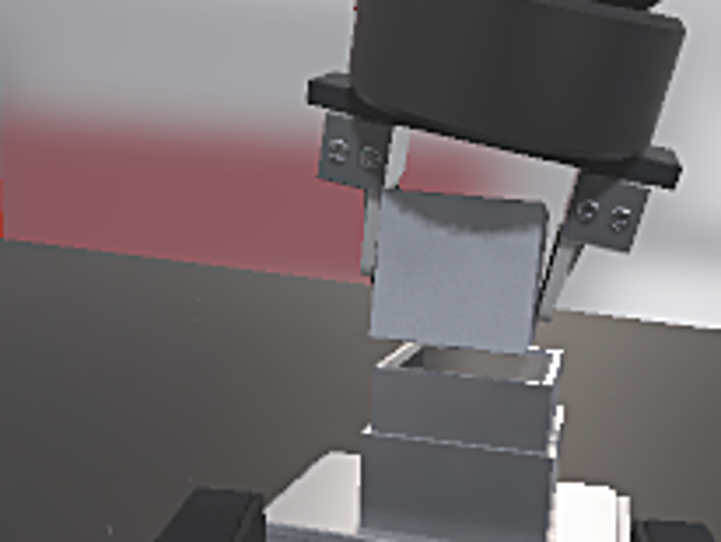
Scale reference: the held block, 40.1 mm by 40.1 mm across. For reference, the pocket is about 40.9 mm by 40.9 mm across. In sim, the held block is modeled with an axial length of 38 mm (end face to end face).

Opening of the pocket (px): (475, 357)
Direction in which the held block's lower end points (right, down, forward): [-0.10, 0.99, 0.14]
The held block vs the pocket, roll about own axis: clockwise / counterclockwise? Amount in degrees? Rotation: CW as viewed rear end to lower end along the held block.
Counterclockwise, 2°
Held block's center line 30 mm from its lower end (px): (469, 229)
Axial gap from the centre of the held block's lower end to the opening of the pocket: 8.6 mm
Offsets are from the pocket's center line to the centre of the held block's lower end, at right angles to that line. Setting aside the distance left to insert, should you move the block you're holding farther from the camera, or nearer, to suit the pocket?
Farther
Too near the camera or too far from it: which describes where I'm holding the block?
Too near the camera.
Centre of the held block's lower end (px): (458, 338)
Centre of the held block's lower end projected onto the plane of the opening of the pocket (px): (456, 369)
